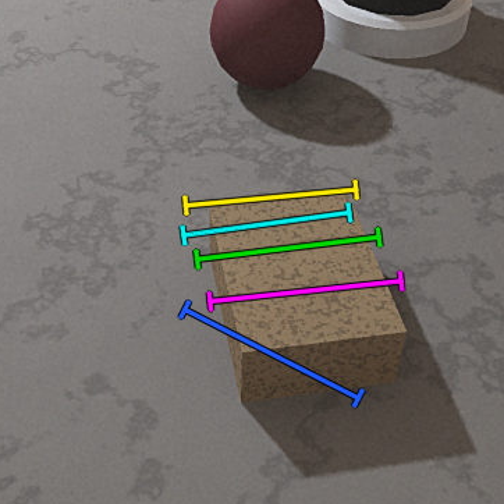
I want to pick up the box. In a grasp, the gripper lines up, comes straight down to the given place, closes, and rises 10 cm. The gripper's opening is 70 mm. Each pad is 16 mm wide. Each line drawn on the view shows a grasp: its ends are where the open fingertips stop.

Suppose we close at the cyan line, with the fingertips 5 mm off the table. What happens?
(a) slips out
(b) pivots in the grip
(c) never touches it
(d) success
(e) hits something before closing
c
